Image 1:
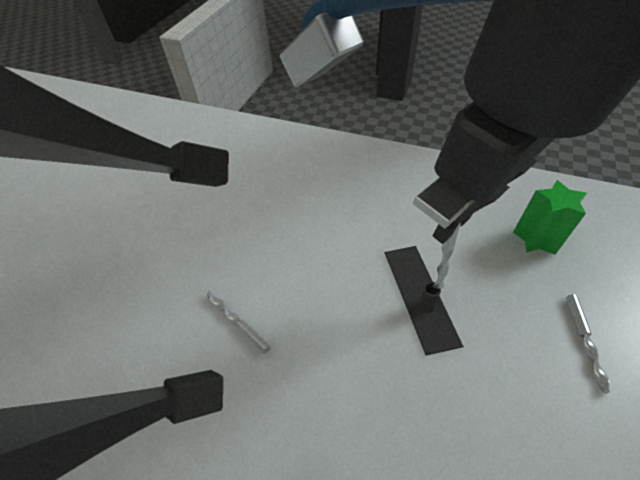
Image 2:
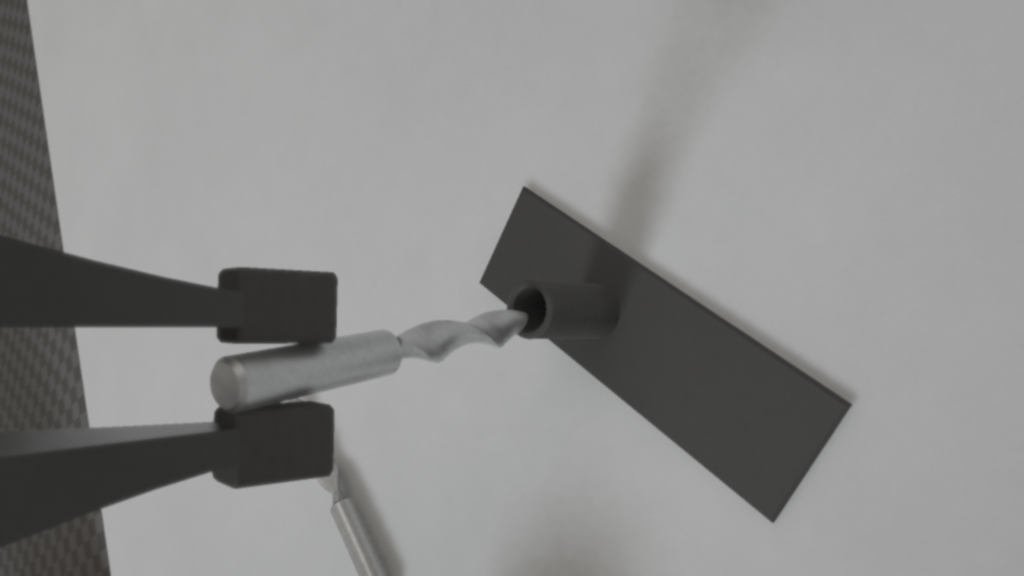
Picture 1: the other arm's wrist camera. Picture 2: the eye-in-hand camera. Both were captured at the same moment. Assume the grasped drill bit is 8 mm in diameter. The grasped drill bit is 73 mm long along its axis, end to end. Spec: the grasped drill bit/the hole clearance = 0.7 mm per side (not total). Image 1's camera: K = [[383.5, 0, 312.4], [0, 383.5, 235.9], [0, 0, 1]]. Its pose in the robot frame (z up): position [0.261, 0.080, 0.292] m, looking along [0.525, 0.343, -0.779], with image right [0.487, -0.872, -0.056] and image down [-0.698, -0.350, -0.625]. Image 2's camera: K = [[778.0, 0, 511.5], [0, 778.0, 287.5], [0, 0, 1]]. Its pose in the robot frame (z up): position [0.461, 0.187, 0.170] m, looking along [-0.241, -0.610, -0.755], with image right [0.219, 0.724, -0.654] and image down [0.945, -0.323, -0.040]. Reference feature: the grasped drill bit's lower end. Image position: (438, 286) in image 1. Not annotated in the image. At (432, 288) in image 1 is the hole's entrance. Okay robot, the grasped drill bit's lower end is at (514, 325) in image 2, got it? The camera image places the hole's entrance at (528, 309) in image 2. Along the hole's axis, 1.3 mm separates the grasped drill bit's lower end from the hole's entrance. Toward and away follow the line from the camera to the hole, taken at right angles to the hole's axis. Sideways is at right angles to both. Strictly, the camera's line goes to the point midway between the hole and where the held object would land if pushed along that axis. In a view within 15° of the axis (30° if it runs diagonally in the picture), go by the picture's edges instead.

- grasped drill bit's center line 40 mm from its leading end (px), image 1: (447, 247)
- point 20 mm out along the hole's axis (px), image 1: (437, 273)
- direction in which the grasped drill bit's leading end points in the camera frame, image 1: [0.05, 0.75, 0.66]
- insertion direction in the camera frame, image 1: [0.06, 0.62, 0.78]
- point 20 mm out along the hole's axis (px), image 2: (462, 307)
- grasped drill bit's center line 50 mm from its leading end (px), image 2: (344, 360)
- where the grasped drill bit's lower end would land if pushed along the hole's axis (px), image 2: (519, 325)
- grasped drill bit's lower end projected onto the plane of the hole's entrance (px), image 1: (437, 287)
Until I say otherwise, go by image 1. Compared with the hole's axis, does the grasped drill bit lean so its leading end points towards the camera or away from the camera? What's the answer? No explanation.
towards
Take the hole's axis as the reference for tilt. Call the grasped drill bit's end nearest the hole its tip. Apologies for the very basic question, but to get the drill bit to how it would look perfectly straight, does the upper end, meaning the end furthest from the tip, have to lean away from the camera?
No
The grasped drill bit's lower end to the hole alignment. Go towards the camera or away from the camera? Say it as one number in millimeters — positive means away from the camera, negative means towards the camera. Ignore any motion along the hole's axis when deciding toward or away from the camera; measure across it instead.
-2.5
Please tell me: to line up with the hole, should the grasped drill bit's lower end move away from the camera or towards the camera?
towards
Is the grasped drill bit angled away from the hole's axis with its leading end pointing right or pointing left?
right
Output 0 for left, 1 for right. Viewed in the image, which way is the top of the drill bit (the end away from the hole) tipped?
0
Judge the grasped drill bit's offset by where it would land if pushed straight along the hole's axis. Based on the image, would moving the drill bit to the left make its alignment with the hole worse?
No
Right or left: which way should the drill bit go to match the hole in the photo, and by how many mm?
Left, 3.5 mm
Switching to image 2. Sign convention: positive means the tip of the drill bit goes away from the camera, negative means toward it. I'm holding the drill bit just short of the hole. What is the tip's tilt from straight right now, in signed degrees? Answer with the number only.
7.3
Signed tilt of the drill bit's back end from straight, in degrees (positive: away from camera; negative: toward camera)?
-7.3°
